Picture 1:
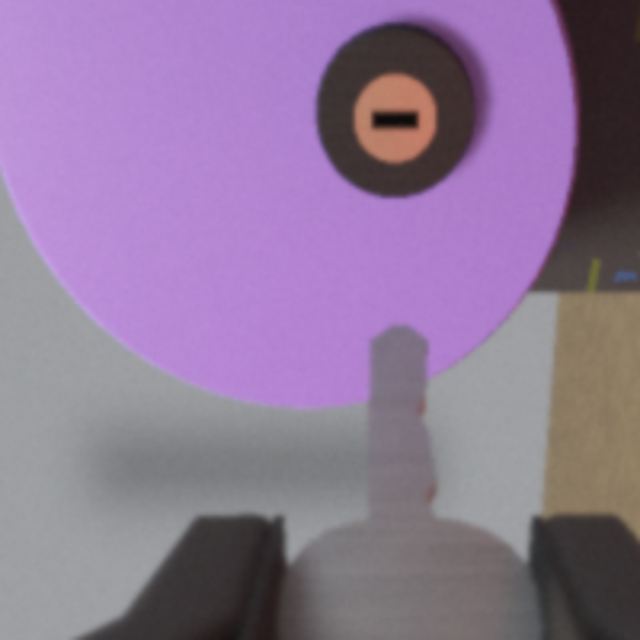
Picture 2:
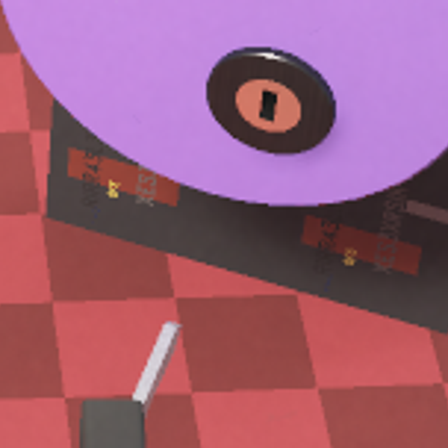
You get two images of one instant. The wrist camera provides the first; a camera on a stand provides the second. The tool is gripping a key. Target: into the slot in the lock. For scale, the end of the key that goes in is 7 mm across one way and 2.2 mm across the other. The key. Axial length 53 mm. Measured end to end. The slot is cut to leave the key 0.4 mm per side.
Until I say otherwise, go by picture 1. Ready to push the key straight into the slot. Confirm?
Yes. It's lined up and straight, so slide it straight in.
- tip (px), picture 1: [400, 334]
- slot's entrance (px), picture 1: [395, 119]
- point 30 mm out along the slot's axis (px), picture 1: [397, 207]
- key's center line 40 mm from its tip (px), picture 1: [408, 599]
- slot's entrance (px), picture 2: [268, 105]
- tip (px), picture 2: [174, 326]
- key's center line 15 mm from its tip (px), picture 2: [148, 387]
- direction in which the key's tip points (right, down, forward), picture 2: [0.37, -0.62, 0.69]
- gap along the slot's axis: 0.0616 m
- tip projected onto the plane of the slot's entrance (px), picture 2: [270, 106]
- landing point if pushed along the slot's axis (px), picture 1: [395, 117]
